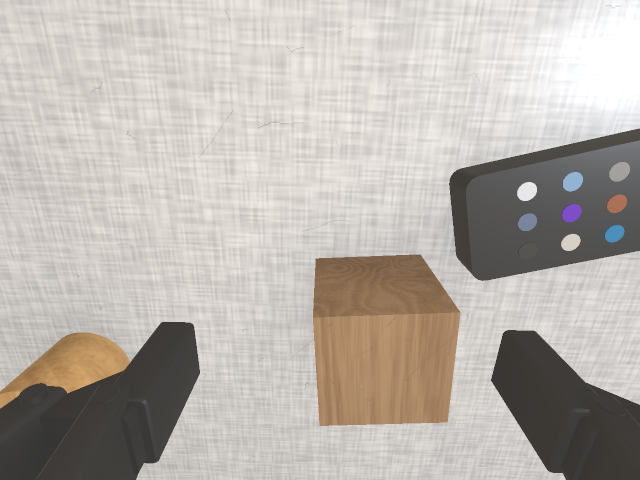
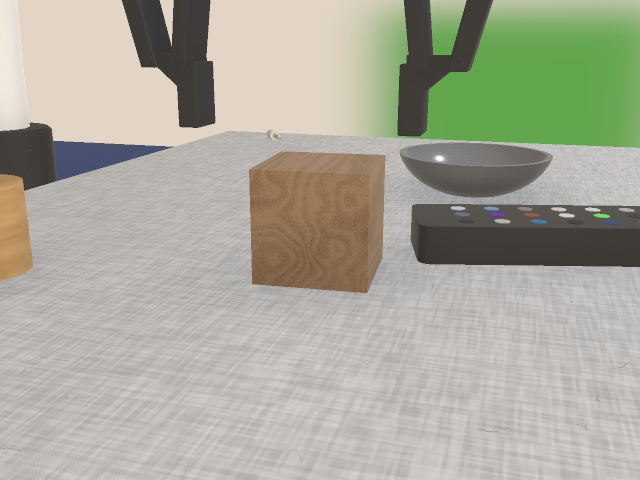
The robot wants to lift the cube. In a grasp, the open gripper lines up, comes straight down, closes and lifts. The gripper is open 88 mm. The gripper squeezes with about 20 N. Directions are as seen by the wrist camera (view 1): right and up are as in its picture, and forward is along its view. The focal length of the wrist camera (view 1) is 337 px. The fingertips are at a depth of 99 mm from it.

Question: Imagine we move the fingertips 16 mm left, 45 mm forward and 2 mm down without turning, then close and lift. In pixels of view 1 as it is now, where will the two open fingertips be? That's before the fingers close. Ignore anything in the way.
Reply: (198, 319) and (403, 324)

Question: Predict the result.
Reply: A finger hits the cube on the way in.

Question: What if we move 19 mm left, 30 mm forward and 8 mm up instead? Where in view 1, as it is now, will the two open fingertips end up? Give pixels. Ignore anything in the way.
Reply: (177, 302) and (406, 307)

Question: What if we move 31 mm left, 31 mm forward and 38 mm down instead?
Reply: (145, 421) and (373, 426)
